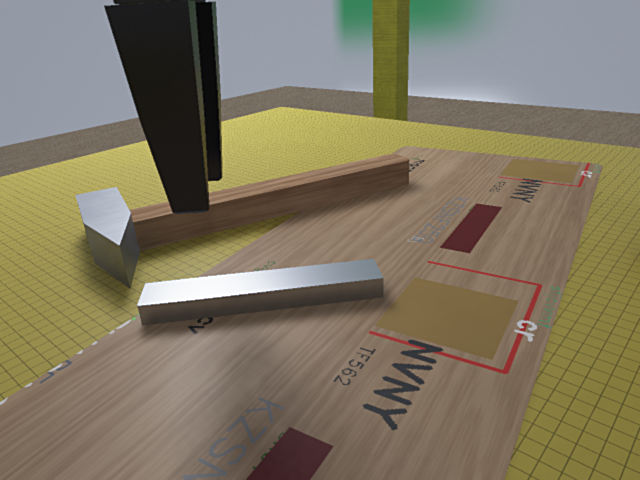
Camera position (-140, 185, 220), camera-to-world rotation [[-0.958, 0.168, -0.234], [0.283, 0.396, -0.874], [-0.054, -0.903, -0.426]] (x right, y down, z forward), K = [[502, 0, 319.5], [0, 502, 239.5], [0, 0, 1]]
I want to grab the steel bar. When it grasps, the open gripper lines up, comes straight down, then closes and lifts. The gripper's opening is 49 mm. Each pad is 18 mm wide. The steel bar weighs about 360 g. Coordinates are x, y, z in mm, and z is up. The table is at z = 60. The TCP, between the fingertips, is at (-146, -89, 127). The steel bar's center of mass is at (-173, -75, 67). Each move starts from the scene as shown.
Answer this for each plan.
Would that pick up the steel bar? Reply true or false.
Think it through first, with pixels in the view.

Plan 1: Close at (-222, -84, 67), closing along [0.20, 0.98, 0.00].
Open fingertips: (333, 251) and (342, 288)
Their height above the table: 7 mm
Way in: a finger hits the steel bar at (353, 278).
Answer: false

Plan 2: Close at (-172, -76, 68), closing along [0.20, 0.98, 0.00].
Open fingertips: (263, 268) and (261, 310)
Their height above the table: 8 mm
Way in: clear.
The fingers overlap it by 5 mm from their tips.
Width at the pads: 25 mm
Once gripped, the pads press on it head-on.
Weight: about 360 g
Center of mass: (263, 290), 1 mm horizontally from the middle of where it's gripped
The pads can hold that.
Answer: true

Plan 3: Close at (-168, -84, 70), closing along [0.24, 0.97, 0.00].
Open fingertips: (256, 262) and (250, 302)
Their height above the table: 10 mm
Way in: clear.
The fingers overlap it by 4 mm from their tips.
Width at the pads: 24 mm
Once gripped, the pads press on it head-on.
Weight: about 360 g
Center of mass: (263, 290), 6 mm horizontally from the middle of where it's gripped
The pads can hold that.
Answer: true

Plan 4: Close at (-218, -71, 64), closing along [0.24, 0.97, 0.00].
Open fingertips: (335, 265) and (342, 305)
Their height above the table: 4 mm
Way in: clear.
The fingers overlap it by 10 mm from their tips.
Width at the pads: 26 mm
Once gripped, the pads press on it head-on.
Weight: about 360 g
Center of mass: (263, 290), 46 mm horizontally from the middle of where it's gripped
The pads can hold that.
Answer: true

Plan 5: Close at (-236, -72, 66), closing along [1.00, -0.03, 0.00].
Open fingertips: (326, 280) and (401, 267)
Their height above the table: 6 mm
Way in: a finger hits the steel bar at (329, 277).
Answer: false

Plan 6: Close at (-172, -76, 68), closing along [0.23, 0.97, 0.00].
Open fingertips: (264, 268) and (259, 310)
Their height above the table: 8 mm
Way in: clear.
The fingers overlap it by 5 mm from their tips.
Width at the pads: 25 mm
Once gripped, the pads press on it head-on.
Weight: about 360 g
Center of mass: (263, 290), 1 mm horizontally from the middle of where it's gripped
The pads can hold that.
Answer: true

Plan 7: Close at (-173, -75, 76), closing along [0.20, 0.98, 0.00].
Open fingertips: (262, 258) and (261, 299)
Their height above the table: 16 mm
Way in: clear.
Between the pads: nothing. They close 2 mm short of it.
Answer: false

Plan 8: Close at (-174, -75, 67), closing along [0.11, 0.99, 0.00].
Open fingertips: (262, 271) and (268, 312)
Their height above the table: 7 mm
Way in: clear.
The fingers overlap it by 7 mm from their tips.
Width at the pads: 25 mm
Once gripped, the pads press on it head-on.
Weight: about 360 g
Center of mass: (263, 290), 1 mm horizontally from the middle of where it's gripped
The pads can hold that.
Answer: true
